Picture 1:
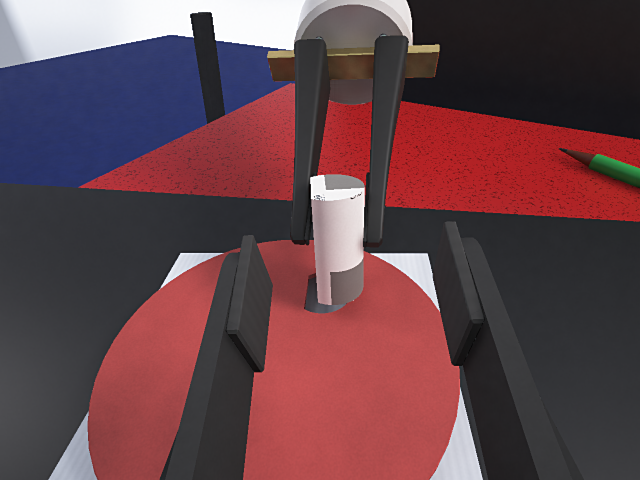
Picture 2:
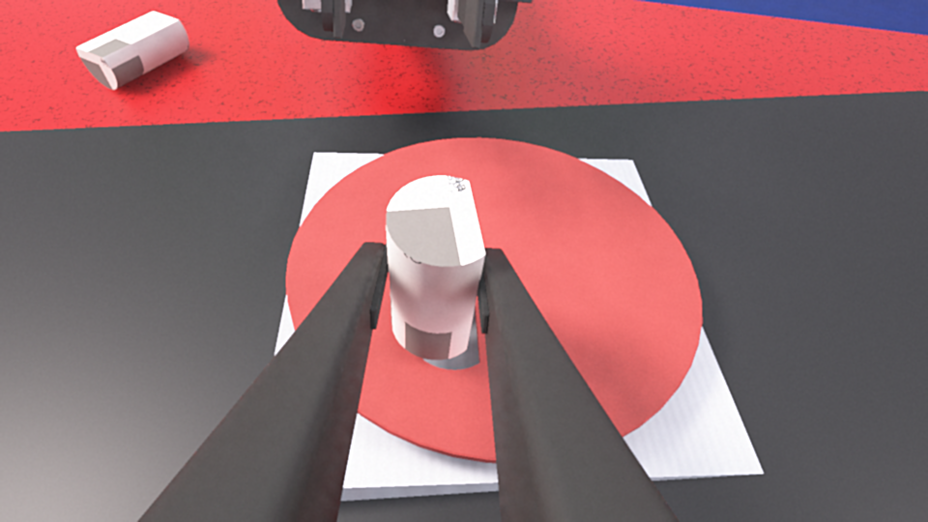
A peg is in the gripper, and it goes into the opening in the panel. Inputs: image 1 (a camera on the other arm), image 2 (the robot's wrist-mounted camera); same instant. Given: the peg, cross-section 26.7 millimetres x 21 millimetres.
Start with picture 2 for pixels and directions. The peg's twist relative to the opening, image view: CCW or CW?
CCW
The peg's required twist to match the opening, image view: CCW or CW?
CW
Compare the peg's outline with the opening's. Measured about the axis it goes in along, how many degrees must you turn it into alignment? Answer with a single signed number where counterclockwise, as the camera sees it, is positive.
-7 degrees
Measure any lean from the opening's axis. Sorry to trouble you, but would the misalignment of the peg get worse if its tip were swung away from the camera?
Yes
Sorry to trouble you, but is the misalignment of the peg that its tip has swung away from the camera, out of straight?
Yes
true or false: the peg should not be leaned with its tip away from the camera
true
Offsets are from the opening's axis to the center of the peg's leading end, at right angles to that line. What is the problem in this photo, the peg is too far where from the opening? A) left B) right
A
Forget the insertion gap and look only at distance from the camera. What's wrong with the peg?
Too far from the camera.
